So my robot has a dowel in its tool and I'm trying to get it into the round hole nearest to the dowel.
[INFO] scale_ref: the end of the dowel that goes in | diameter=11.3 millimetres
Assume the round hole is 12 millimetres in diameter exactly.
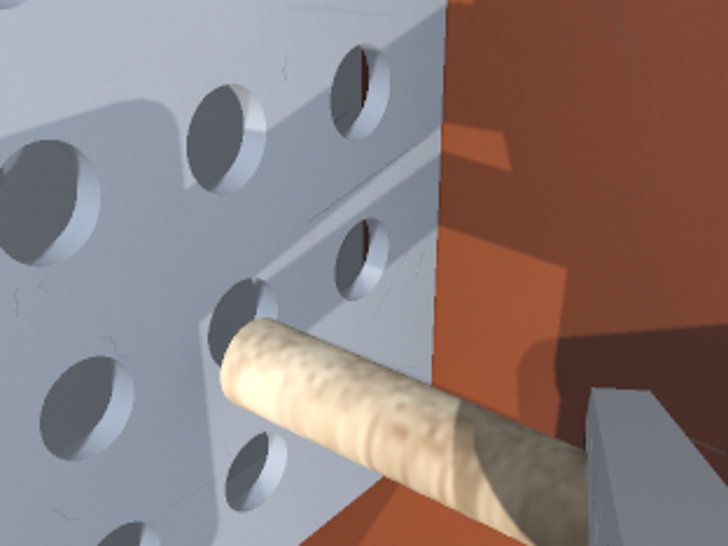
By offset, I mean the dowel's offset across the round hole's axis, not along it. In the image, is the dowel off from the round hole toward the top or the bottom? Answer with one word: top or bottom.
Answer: bottom
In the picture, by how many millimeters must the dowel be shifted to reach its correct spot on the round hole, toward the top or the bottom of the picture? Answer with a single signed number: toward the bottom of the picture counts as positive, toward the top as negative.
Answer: -3.7 mm
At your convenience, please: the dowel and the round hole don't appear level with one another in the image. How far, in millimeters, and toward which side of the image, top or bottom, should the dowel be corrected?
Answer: Toward the top, 3.7 mm
